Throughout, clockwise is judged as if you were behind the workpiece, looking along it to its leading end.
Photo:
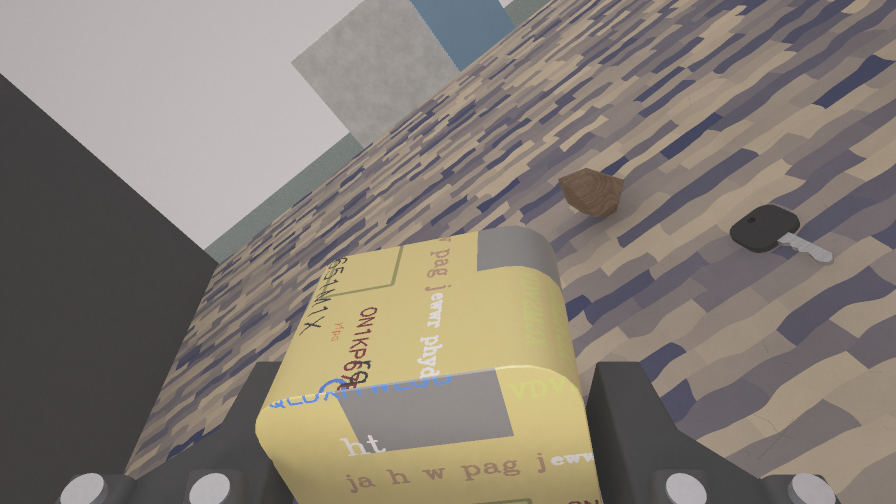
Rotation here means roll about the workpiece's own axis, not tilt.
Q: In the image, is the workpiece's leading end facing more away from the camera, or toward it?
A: away
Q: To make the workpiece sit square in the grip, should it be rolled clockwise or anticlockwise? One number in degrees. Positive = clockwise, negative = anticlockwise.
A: 14
